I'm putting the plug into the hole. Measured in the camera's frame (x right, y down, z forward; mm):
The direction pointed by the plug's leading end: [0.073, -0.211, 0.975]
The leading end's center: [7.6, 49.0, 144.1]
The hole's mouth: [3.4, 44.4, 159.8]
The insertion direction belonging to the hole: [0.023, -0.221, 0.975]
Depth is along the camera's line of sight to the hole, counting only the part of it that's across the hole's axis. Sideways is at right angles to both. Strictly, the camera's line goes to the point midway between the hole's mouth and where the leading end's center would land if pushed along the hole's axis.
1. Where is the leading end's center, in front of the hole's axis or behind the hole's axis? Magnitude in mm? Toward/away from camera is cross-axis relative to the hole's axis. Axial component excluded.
behind, 1.1 mm
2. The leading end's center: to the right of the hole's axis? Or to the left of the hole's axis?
right
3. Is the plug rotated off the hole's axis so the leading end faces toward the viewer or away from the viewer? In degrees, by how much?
away, 1°
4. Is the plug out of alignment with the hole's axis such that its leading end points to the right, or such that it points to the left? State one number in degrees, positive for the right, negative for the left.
3
